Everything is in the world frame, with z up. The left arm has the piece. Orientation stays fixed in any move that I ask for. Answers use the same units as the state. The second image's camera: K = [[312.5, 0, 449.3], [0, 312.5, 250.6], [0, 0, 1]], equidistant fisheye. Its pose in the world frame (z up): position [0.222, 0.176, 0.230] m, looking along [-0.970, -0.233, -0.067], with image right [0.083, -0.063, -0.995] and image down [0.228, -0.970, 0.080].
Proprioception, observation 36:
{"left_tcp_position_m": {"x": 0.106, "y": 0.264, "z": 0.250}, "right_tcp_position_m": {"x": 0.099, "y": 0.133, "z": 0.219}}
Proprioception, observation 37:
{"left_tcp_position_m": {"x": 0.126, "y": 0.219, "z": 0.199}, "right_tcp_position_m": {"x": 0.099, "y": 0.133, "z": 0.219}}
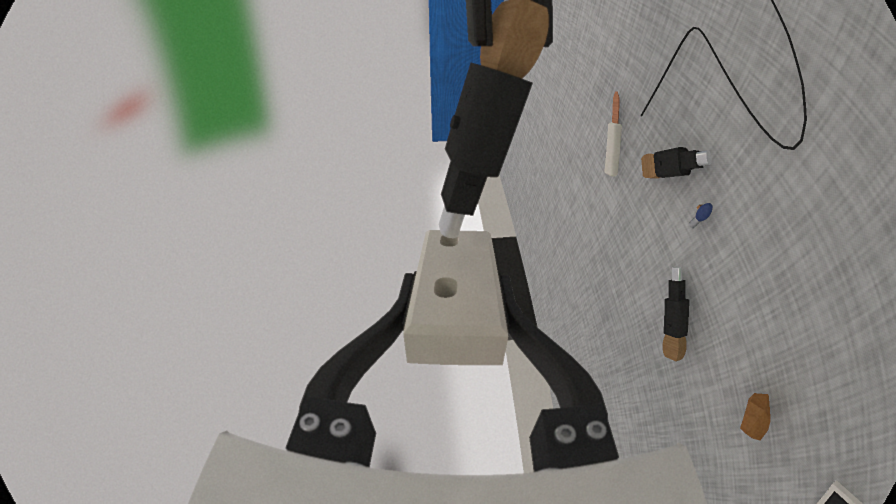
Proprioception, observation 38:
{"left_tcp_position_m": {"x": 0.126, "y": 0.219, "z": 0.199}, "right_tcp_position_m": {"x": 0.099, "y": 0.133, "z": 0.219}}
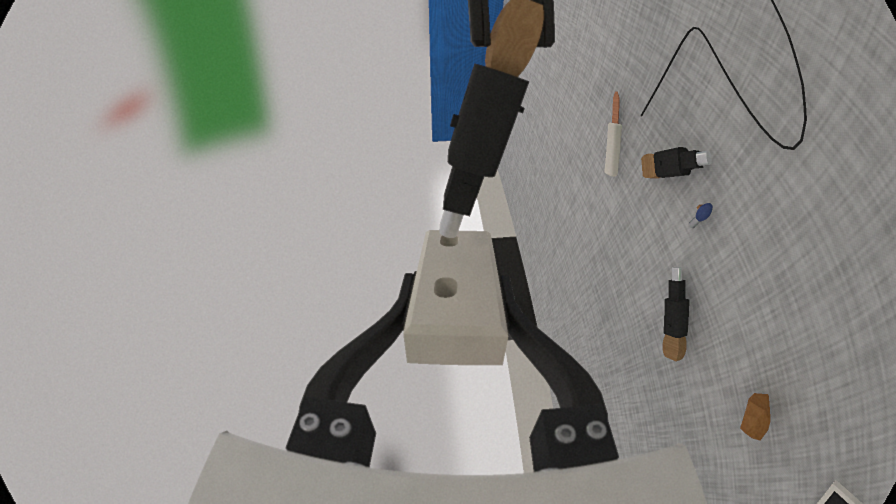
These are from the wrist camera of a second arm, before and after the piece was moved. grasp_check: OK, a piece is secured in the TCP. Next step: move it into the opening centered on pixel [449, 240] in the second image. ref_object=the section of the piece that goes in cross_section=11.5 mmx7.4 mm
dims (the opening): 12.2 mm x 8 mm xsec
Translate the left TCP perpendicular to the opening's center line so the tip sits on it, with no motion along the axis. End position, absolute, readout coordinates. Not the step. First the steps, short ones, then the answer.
Now at {"x": 0.126, "y": 0.219, "z": 0.199}
Move by {"x": -0.012, "y": 0.003, "z": -0.002}
x: 0.126 - 0.012 = 0.114
y: 0.219 + 0.003 = 0.222
z: 0.199 - 0.002 = 0.197
Final answer: {"x": 0.114, "y": 0.222, "z": 0.197}
